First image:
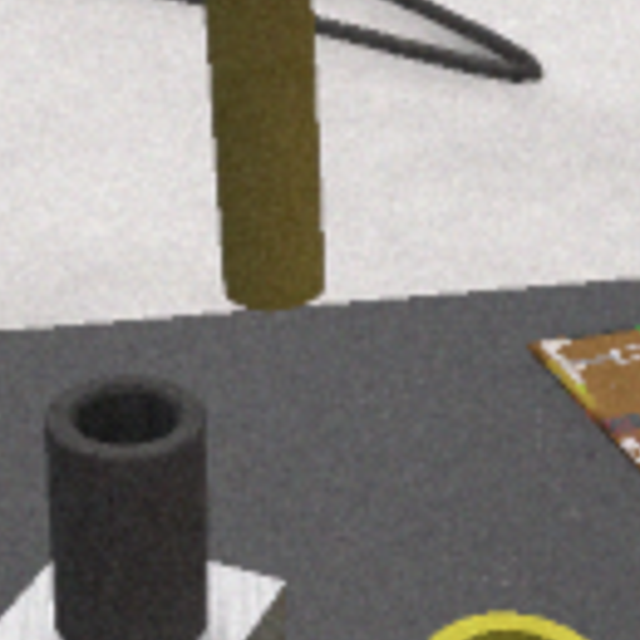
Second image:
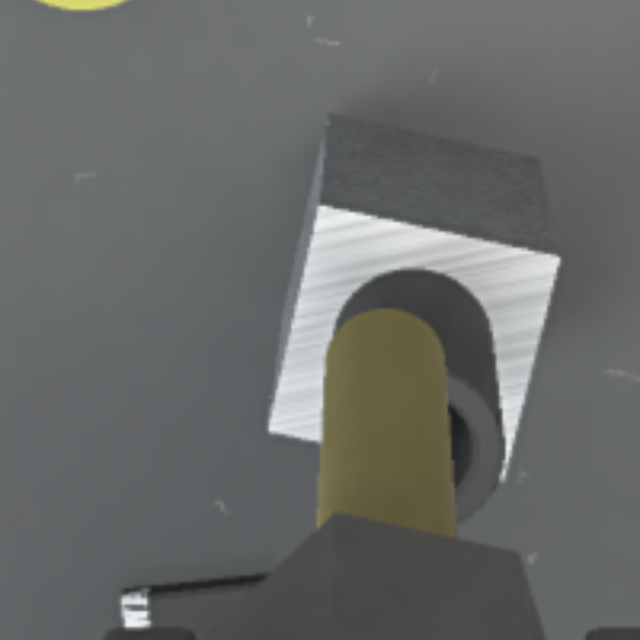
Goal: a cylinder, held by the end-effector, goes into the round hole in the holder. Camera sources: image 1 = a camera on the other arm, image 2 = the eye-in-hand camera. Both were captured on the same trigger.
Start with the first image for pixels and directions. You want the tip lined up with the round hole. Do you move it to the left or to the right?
Left

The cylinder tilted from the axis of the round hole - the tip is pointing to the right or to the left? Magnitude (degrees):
3 degrees right

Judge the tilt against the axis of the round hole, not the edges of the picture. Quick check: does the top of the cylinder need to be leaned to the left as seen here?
No.

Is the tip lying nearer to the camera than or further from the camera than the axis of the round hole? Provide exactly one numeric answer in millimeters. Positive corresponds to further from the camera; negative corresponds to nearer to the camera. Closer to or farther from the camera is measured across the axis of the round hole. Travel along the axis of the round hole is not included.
-0.5
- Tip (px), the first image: (274, 287)
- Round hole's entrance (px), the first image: (125, 414)
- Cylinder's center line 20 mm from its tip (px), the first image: (265, 124)
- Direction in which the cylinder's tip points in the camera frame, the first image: [0.08, 0.90, 0.42]
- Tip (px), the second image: (384, 364)
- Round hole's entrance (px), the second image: (415, 452)
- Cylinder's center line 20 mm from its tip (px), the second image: (386, 467)
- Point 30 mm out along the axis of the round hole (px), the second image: (418, 595)
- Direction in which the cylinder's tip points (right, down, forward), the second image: [-0.01, -0.27, 0.96]
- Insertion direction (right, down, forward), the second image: [0.00, -0.22, 0.98]
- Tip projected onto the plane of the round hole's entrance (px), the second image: (385, 299)
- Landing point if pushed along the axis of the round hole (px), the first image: (273, 415)

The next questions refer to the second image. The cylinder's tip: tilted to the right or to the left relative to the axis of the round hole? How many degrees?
0 degrees
